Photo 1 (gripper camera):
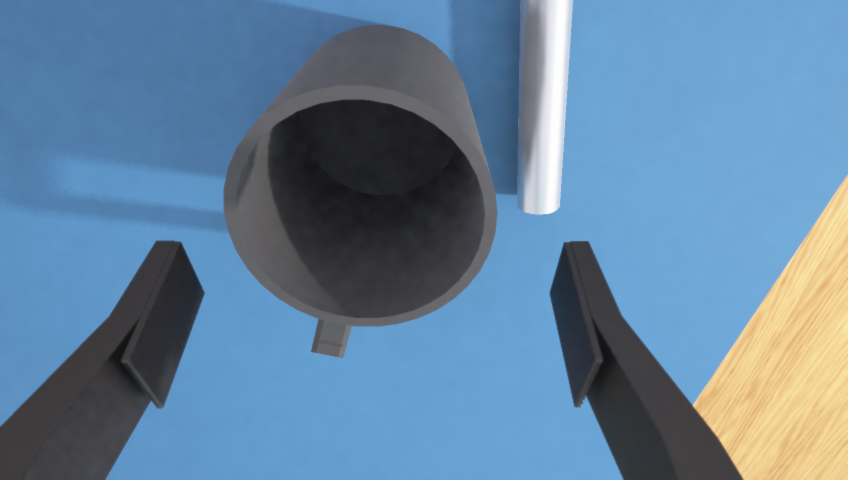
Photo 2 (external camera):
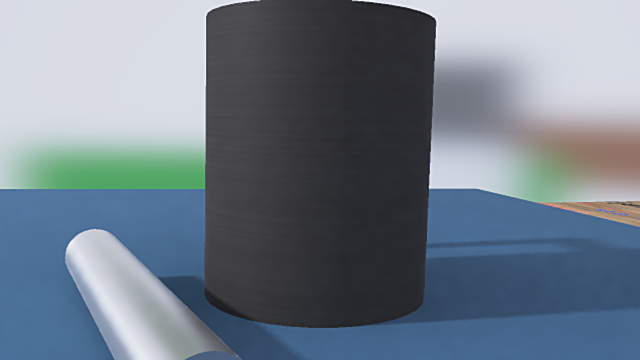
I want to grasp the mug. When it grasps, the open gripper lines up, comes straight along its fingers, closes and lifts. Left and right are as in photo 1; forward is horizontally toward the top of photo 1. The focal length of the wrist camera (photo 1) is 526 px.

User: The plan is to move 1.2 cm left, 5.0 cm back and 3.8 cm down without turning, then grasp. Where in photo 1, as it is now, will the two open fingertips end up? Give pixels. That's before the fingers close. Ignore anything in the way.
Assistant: (233, 328) and (478, 328)

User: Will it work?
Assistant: No

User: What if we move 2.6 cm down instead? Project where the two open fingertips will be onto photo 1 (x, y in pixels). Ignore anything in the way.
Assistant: (228, 215) and (534, 215)

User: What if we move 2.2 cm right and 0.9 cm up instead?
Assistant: (280, 291) and (667, 291)

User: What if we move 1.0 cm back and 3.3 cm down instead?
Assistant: (242, 235) and (526, 235)

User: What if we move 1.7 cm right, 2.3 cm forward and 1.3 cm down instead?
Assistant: (265, 154) and (628, 155)

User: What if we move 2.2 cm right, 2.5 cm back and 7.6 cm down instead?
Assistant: (341, 211) and (561, 211)

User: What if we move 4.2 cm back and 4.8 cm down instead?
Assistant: (271, 290) and (510, 290)

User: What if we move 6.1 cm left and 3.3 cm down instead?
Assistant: (21, 203) and (316, 204)

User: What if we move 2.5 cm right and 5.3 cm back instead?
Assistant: (323, 423) and (618, 423)
